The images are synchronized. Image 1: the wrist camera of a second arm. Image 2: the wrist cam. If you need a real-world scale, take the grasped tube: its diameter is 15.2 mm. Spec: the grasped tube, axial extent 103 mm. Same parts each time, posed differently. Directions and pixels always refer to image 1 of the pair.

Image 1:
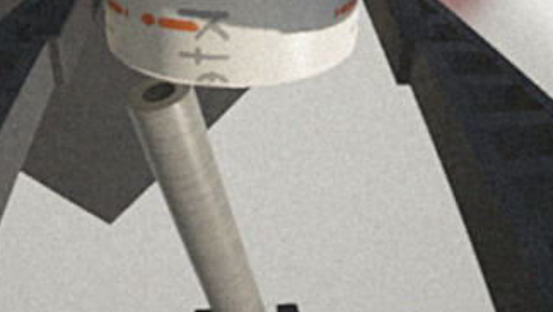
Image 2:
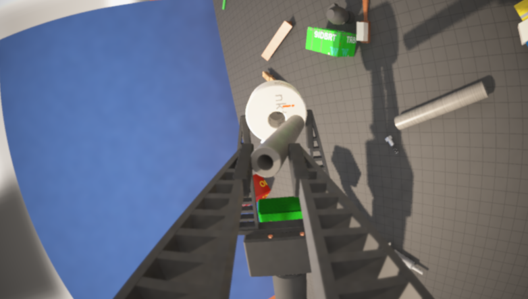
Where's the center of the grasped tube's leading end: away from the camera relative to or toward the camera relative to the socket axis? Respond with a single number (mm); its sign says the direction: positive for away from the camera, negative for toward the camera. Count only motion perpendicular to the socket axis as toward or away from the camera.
-0.4

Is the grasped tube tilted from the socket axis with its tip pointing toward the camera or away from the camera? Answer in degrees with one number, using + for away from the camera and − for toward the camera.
-7
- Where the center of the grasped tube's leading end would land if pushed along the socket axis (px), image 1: (156, 47)

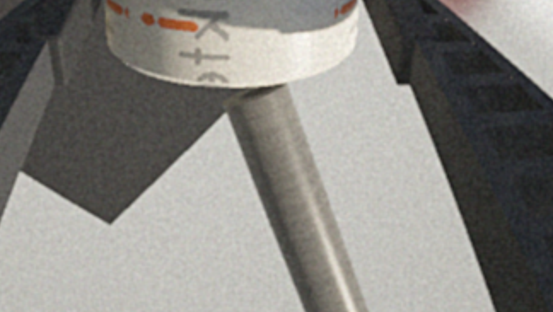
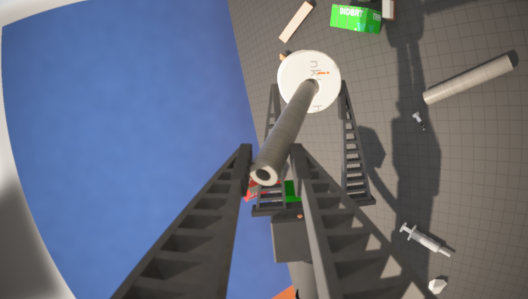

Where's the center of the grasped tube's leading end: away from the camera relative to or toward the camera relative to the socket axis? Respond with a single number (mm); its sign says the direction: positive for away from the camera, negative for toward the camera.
+0.3

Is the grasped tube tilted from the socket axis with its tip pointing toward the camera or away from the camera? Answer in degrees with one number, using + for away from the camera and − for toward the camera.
+13
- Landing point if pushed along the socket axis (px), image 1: (255, 44)

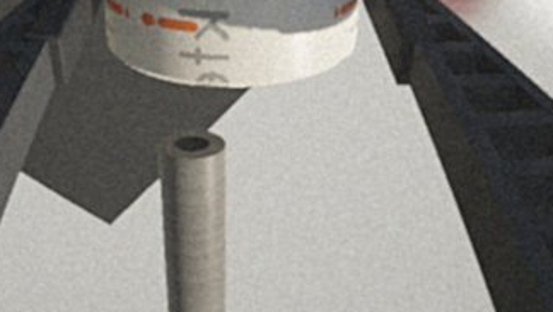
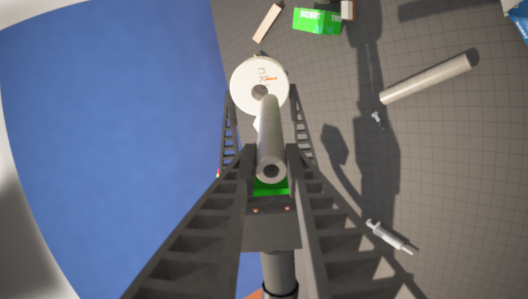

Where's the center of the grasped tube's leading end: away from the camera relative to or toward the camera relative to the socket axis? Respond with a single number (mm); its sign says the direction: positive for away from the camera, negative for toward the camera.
-4.4

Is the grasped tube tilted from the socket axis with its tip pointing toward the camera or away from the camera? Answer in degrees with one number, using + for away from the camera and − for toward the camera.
+4
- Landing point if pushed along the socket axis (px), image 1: (189, 52)
